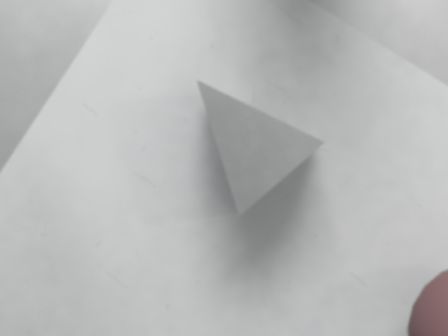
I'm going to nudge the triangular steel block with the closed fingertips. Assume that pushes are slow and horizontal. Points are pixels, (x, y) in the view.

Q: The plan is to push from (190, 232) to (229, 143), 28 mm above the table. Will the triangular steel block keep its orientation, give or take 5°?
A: No.

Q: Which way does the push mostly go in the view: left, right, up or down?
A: up
